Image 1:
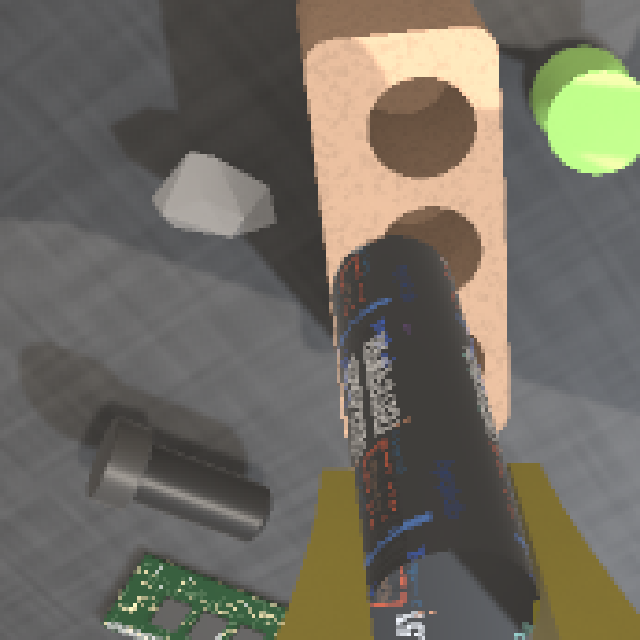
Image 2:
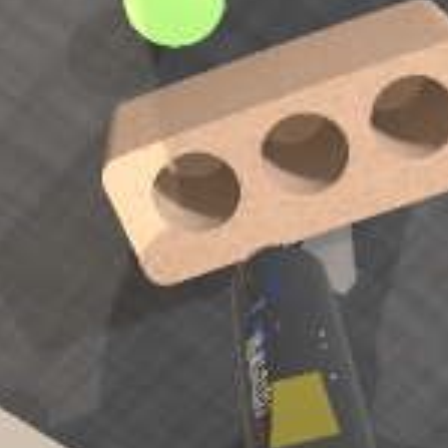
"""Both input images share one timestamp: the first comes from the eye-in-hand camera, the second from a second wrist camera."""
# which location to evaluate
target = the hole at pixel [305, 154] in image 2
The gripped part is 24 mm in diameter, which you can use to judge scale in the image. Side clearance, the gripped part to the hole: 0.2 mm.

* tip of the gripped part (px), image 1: [392, 290]
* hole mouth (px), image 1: [430, 253]
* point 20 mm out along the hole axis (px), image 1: [442, 295]
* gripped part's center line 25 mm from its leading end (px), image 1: [406, 359]
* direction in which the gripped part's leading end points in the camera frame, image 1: [0.05, -0.59, 0.80]
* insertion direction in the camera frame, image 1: [0.05, -0.59, 0.80]
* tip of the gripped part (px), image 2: [280, 288]
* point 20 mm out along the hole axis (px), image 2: [314, 184]
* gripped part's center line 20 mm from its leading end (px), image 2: [288, 333]
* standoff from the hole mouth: 43.5 mm
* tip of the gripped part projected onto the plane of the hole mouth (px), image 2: [264, 211]
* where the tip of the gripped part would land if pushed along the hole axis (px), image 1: [372, 196]
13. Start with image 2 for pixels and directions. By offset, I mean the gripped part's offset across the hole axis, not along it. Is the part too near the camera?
No
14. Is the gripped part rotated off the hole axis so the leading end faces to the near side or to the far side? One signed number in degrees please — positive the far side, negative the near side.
0
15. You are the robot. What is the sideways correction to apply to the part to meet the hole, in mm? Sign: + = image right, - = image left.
+14.8 mm
